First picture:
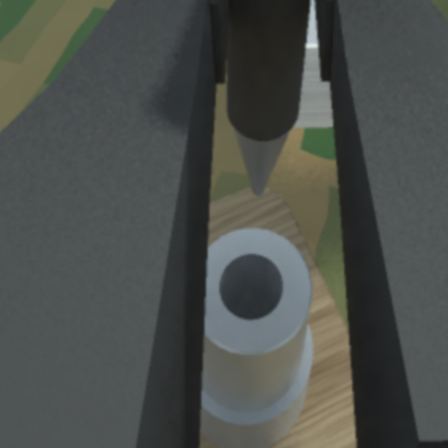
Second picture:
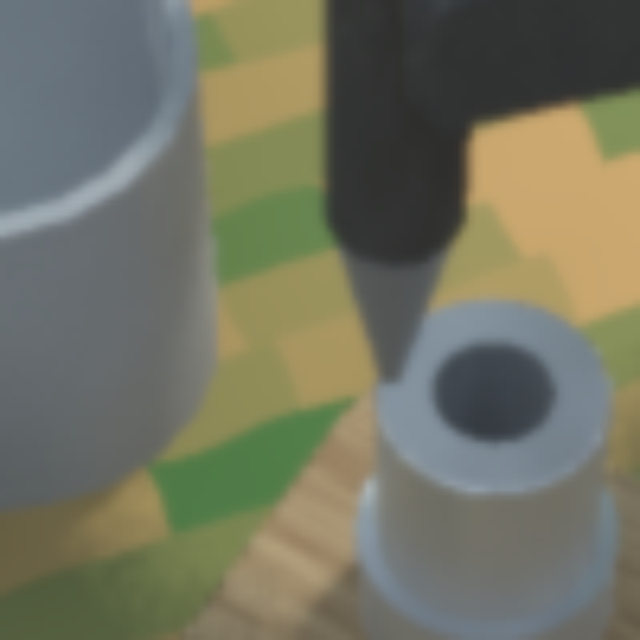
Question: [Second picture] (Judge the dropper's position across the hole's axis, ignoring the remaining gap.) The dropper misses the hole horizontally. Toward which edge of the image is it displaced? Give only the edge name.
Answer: left
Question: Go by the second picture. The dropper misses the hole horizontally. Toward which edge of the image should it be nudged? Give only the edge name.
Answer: right
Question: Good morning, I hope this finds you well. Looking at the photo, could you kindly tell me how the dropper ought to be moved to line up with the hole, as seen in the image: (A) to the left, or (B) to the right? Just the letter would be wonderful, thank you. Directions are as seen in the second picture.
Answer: B
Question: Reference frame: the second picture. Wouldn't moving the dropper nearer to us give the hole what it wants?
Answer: No
